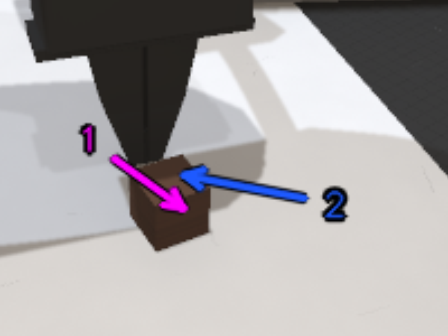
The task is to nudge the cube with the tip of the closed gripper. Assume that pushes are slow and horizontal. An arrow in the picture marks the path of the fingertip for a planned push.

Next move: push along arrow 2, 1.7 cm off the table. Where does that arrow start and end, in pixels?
From [304, 198] to [184, 175]

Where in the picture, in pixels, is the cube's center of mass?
[169, 202]

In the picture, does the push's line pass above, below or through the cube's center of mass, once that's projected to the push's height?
Above it

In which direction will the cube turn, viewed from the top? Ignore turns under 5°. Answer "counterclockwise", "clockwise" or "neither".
counterclockwise
